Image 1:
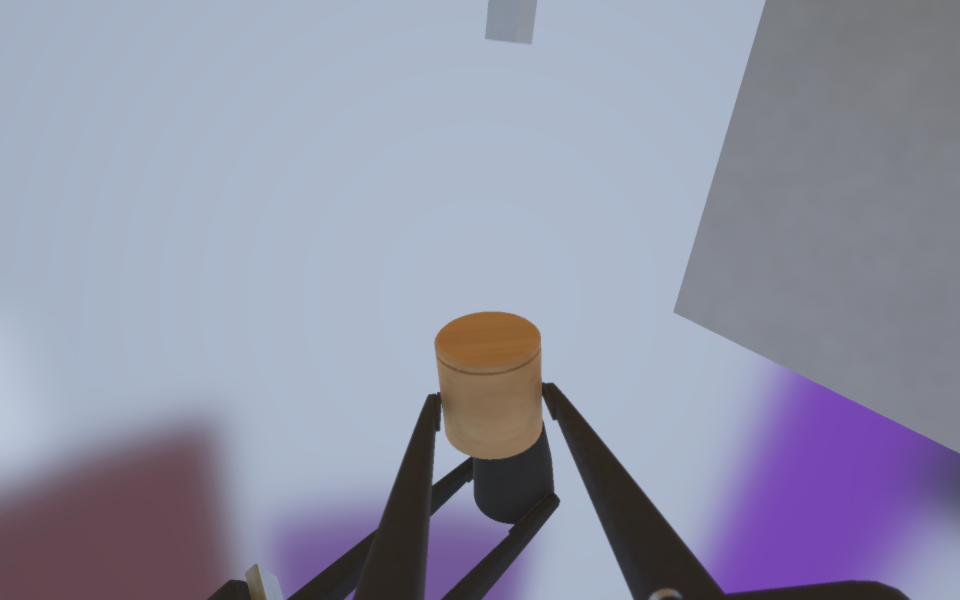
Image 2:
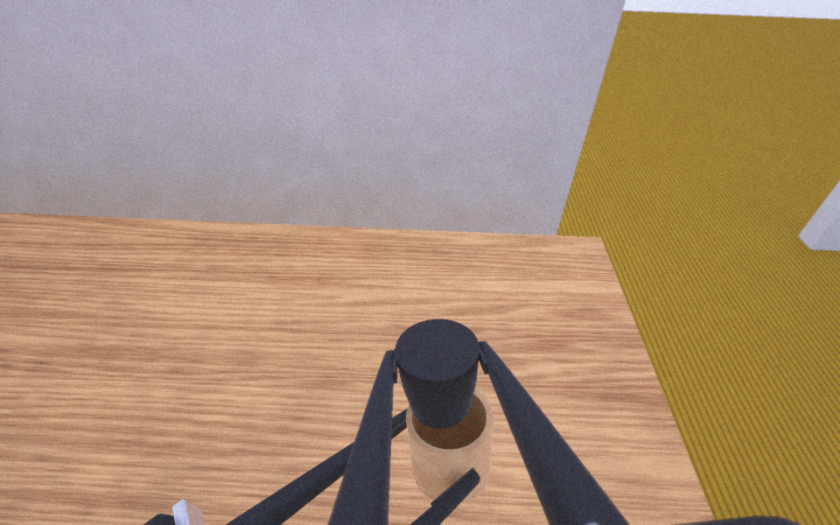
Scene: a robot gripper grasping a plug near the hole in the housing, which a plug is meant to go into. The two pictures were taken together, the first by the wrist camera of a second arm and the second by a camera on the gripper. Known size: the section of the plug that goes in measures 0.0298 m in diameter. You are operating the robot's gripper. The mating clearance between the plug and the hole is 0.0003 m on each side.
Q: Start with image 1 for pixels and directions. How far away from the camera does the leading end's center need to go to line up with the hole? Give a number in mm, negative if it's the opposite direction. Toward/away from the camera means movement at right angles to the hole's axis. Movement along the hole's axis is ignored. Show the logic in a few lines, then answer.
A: Image 1: leading end at (510, 425), hole at (493, 424)
Image 2: leading end at (440, 403), hole at (449, 415)
Let g be the gap along the axis, d the offset away from image 1's camera, and s the offset to the right in image 1
s ≈ 6.1 mm
In image 1 it looks 0.9 mm out along the axis: 0.77 g - 0.64 d + 0.01 s = 0.9
In image 2 it looks 5.0 mm out along the axis: 0.59 g + 0.48 d + 0.65 s = 5.0
Solving: g = 1.4 mm, d = 0.4 mm
Answer: -0.4
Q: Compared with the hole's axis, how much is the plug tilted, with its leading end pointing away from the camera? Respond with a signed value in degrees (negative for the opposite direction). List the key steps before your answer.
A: Leading end at (510, 425)
30 mm back along its center line: (513, 486)
If it were straight, that would be at (513, 486)
The difference has a component of 0.0 px further from the camera
At about 1.98 px/mm, that's 0.0 / 1.98 = 0.0 mm
Its tail end leans asin(0.0 / 30) = 0° that way
Answer: 0
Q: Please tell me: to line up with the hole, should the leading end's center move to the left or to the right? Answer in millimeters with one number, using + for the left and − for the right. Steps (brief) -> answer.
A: Leading end at (510, 425), hole at (493, 424)
Gap along the axis ≈ 1.4 mm
Pushed straight in, it lands at (510, 422)
Its miss has a component of 17.0 px to the right
Scale that way ≈ 2.77 px/mm
Offset = 17.0 / 2.77 = 6.1 mm
Answer: 6.1
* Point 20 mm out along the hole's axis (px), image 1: (496, 465)
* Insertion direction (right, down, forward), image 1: [-0.07, -0.89, -0.45]
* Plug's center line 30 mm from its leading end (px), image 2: (437, 352)
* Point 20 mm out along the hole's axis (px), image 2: (447, 382)
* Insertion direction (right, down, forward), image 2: [0.07, 0.82, 0.57]
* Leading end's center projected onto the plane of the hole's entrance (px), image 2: (440, 405)
